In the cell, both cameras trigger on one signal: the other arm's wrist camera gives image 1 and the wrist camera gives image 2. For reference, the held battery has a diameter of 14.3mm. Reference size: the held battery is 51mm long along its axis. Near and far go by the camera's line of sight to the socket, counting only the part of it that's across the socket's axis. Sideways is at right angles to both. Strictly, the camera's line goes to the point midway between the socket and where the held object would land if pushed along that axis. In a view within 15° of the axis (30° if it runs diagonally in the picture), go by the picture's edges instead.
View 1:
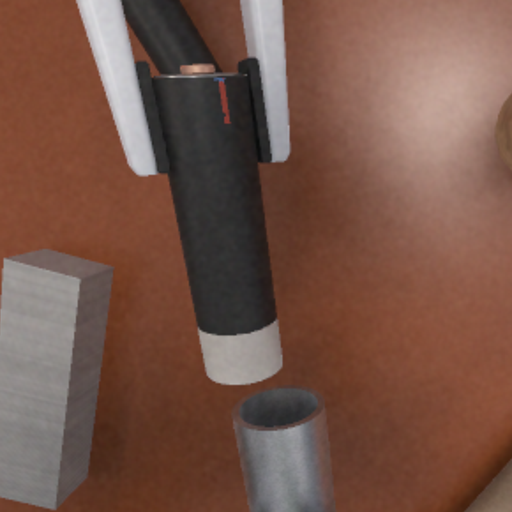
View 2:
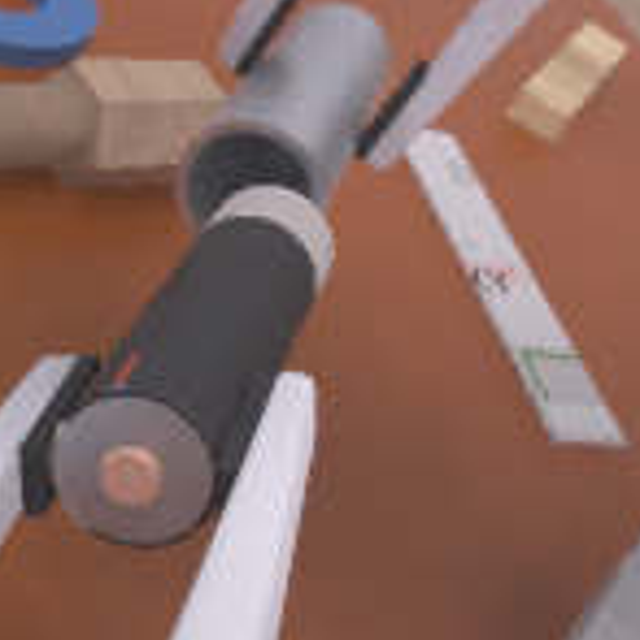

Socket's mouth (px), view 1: (278, 406)
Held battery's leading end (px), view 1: (245, 367)
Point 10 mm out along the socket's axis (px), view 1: (272, 360)
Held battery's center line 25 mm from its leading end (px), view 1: (224, 238)
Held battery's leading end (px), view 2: (271, 244)
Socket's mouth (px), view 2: (248, 192)
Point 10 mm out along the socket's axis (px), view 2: (227, 225)
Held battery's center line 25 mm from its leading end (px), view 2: (214, 338)
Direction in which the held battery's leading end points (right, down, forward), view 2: [0.13, -0.22, 0.97]
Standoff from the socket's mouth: 8.6 mm
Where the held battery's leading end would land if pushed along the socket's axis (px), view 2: (287, 215)
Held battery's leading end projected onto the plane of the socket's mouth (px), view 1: (251, 407)
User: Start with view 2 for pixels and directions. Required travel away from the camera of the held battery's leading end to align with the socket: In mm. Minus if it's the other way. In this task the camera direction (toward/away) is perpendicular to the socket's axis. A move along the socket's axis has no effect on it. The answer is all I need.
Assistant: 0.0
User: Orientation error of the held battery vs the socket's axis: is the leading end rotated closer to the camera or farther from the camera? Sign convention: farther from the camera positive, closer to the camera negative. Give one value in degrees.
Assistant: 2.1
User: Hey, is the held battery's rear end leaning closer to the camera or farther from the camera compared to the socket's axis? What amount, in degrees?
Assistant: 2.1° closer
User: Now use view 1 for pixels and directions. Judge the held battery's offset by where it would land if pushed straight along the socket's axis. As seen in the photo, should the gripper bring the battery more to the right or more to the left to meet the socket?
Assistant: It should bring it more to the right.
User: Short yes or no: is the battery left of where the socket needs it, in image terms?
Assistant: Yes
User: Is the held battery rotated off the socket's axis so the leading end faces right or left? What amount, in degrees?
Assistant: 0.5° left
